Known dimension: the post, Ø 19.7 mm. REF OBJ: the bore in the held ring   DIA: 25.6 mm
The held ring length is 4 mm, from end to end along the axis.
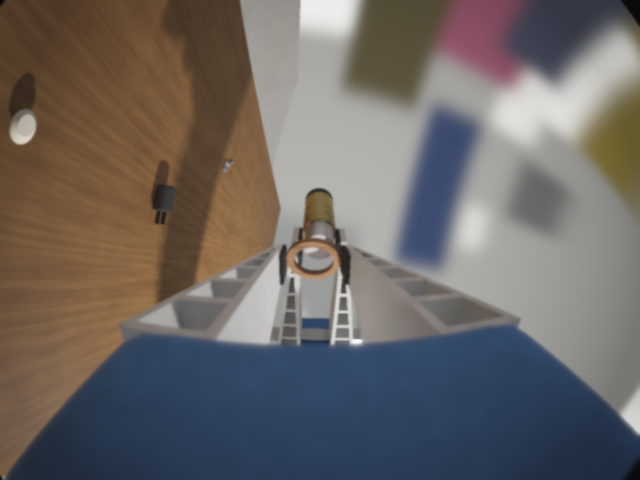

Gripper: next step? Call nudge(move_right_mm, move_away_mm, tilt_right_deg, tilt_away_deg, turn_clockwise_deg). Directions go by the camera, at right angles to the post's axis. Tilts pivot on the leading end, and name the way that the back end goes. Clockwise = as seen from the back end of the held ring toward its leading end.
nudge(3.5, -5.2, 2, -8, 0)
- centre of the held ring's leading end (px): [313, 257]
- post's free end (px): [319, 247]
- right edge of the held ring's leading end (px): [340, 258]
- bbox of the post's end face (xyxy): [304, 235, 334, 259]
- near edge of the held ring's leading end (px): [313, 237]
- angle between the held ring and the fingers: 30°
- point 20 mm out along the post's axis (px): [319, 268]
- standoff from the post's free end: 3 mm
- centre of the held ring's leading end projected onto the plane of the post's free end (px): [313, 254]
